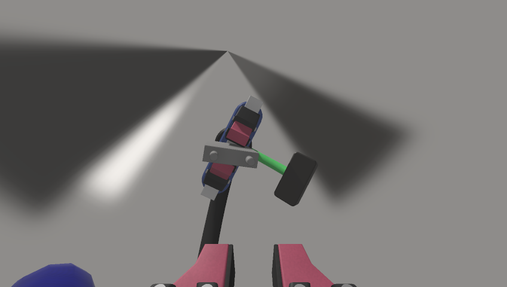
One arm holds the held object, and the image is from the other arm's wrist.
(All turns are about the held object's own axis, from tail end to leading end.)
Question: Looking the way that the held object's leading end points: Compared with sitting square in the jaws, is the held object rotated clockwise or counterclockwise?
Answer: Clockwise

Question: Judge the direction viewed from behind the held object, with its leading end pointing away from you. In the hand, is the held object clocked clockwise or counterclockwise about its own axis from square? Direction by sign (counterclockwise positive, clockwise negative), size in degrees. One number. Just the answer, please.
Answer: -17
